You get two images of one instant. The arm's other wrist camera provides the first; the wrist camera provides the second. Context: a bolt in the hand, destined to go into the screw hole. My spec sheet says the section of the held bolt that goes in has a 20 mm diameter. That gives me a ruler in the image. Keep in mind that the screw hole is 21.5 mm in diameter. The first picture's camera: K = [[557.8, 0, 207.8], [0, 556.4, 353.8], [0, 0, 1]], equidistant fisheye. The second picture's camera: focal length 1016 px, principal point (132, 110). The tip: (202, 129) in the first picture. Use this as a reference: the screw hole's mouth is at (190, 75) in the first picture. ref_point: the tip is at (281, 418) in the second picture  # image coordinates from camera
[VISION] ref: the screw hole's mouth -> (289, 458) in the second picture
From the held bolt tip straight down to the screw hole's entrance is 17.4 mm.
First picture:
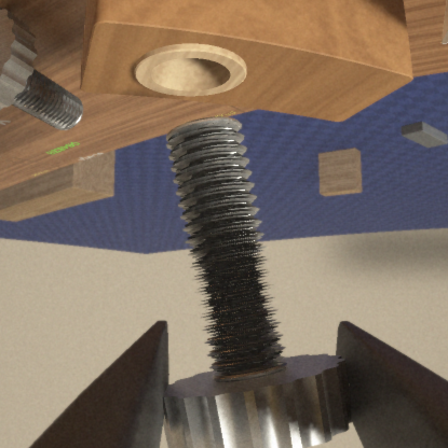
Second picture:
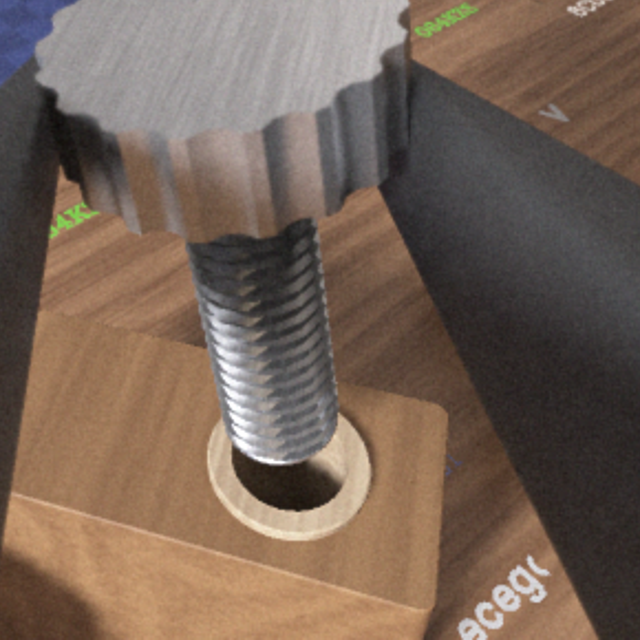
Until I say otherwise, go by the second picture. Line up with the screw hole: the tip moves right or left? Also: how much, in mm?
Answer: 2.4 mm right

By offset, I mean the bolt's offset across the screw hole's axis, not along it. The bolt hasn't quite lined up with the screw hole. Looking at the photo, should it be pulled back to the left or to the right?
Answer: It should be pulled back to the right.

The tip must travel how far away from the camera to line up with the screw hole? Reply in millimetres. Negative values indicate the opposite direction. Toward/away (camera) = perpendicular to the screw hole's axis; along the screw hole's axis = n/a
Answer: 4.6

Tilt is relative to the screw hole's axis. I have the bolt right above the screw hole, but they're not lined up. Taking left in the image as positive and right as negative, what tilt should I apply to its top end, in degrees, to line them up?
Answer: -11°

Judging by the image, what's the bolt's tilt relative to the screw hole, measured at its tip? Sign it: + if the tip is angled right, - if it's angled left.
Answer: 11°
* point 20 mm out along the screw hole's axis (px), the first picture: (189, 143)
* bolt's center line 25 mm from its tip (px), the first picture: (221, 222)
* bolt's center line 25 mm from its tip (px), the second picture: (264, 317)
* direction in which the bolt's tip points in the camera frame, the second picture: [0.19, 0.81, 0.56]
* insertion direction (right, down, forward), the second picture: [0.00, 0.80, 0.60]
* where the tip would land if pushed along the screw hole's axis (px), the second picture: (273, 477)
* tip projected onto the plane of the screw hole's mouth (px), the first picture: (203, 69)
